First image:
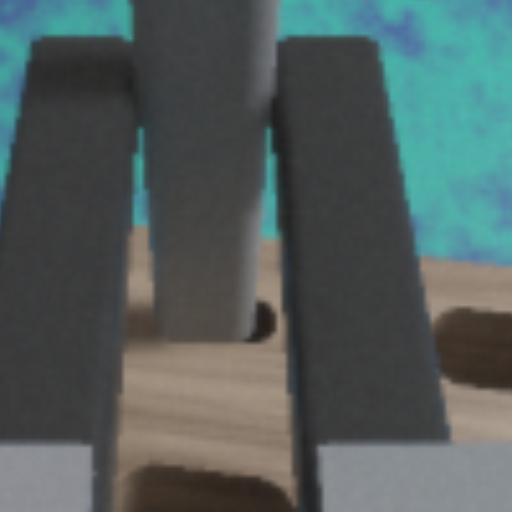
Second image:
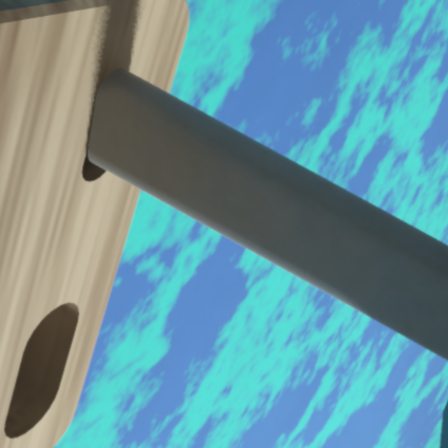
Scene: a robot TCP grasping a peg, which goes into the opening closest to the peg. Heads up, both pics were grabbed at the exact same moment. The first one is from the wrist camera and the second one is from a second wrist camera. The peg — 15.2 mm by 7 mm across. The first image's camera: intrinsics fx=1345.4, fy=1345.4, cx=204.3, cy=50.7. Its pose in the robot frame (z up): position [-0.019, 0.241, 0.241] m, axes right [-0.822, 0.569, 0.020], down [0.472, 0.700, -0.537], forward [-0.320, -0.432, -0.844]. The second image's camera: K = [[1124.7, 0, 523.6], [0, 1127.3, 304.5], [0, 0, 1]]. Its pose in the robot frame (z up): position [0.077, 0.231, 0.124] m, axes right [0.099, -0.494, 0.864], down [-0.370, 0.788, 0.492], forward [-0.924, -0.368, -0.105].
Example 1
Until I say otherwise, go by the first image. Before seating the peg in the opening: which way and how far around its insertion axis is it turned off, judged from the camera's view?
counterclockwise 7°

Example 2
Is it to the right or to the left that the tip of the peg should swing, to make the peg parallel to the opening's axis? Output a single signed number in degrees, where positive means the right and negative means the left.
-1

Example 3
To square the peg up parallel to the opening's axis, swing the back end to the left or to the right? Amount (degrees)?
right, 1°

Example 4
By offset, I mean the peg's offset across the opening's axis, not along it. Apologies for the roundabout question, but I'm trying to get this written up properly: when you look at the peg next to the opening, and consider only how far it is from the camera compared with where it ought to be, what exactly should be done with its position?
Move it farther from the camera

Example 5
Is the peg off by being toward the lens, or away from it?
Toward the lens, 1.1 mm.

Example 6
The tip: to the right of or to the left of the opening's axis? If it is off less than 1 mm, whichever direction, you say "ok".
left
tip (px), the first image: (204,321)
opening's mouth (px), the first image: (227,317)
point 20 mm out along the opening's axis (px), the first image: (232,265)
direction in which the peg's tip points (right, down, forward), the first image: [0.00, 0.54, 0.84]
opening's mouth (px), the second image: (106,134)
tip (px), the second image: (108,116)
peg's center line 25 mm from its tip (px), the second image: (258,199)
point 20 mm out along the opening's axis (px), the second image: (223,202)
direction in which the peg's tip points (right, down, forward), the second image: [-0.87, -0.48, 0.11]
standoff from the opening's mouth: 0.3 mm
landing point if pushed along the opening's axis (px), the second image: (106,115)
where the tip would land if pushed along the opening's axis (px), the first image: (204,322)

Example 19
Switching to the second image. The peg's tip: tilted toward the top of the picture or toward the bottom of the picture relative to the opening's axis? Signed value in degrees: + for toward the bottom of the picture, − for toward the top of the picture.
+1
